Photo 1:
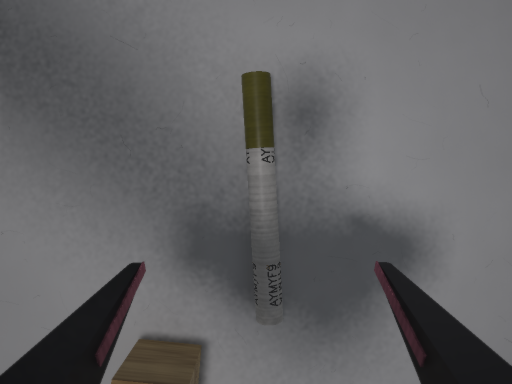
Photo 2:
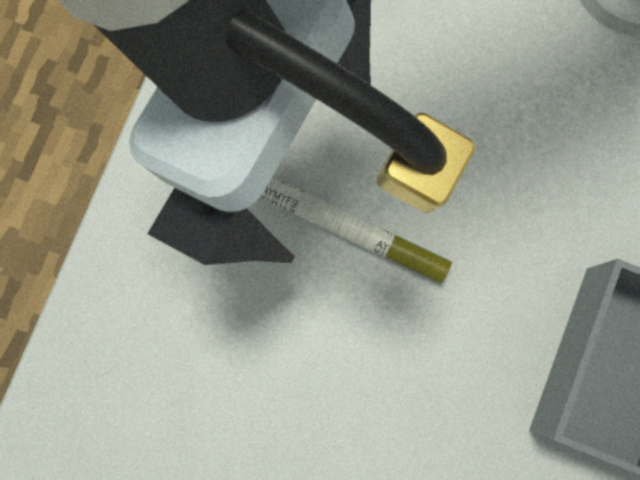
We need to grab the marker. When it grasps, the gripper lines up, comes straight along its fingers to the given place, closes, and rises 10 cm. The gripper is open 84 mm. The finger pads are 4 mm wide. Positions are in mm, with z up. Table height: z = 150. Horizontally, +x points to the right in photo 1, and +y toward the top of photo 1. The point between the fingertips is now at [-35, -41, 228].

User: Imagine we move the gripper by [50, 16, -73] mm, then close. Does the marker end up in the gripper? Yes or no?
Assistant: No
